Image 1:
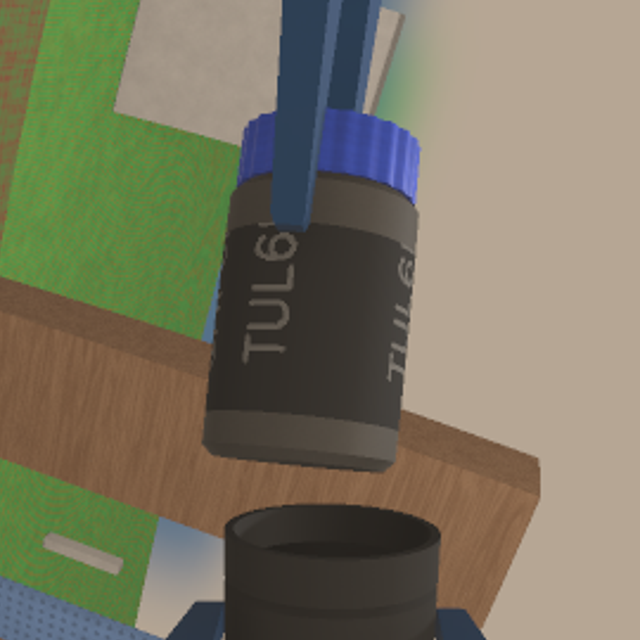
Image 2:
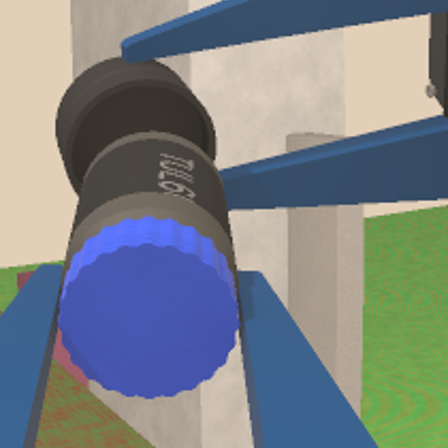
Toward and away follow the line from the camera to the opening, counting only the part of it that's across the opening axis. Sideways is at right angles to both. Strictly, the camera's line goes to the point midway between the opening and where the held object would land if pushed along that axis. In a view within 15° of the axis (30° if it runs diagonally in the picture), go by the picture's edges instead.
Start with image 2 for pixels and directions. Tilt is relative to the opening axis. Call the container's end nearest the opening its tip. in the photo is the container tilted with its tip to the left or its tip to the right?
right
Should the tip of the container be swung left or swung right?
It should be swung left.
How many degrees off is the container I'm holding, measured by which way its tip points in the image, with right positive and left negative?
11°
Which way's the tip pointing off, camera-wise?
Away from the camera.
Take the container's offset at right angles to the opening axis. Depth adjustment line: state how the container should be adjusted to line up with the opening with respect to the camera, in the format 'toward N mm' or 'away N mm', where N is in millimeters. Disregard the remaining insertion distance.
toward 6 mm
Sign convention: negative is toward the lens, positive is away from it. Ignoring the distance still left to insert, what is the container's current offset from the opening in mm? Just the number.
6
